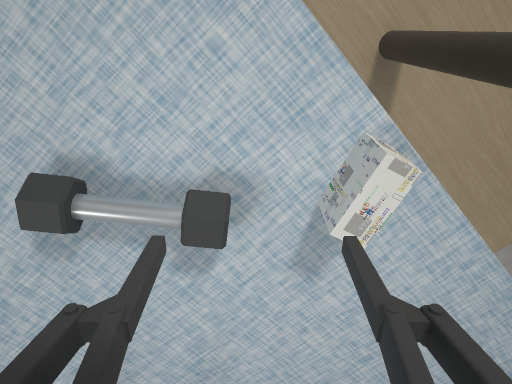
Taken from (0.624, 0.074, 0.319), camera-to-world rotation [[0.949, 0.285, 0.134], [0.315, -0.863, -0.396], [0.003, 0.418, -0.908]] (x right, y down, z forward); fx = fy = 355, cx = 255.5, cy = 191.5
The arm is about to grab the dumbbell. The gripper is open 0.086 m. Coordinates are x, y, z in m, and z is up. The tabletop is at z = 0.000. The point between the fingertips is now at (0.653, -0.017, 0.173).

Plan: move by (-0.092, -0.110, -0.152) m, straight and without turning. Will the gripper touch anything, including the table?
Yes.

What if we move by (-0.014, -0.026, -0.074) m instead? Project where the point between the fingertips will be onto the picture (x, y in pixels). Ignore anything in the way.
(223, 211)

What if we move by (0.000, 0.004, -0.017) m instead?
(256, 219)

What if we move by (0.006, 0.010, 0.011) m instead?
(273, 243)

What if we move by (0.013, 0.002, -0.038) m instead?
(277, 212)
